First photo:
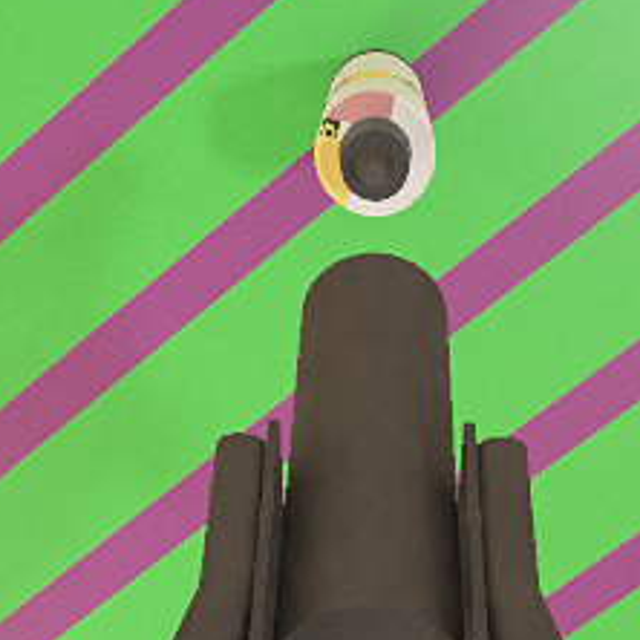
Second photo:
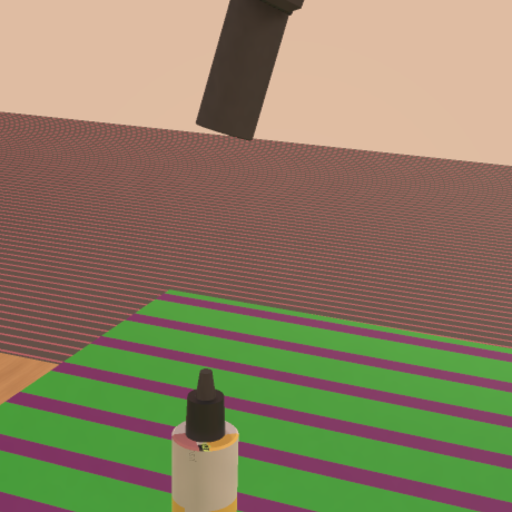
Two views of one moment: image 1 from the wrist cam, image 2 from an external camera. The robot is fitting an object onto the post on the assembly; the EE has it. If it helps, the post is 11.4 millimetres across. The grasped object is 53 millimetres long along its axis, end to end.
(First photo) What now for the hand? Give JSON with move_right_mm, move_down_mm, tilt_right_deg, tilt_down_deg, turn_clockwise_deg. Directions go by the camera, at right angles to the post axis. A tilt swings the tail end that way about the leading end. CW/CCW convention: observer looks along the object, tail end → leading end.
{"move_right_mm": -0.1, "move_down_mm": -4.3, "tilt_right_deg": 0, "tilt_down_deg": -17, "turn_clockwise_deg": 0}
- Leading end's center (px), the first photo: (374, 317)
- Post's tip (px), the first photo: (374, 174)
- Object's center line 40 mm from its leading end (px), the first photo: (369, 566)
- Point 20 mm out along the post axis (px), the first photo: (374, 198)
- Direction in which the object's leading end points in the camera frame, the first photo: [0.01, -0.68, 0.74]
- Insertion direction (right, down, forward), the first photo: [0.01, -0.43, 0.90]
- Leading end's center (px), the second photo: (223, 132)
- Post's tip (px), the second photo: (206, 371)
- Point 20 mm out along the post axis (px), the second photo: (206, 303)
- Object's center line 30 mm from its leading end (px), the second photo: (257, 16)
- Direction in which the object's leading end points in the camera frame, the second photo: [-0.29, 0.94, 0.17]
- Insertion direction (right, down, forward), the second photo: [-0.04, 0.95, 0.32]
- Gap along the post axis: 66.2 mm
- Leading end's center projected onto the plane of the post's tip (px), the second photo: (219, 367)
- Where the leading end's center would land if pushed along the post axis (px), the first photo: (375, 205)
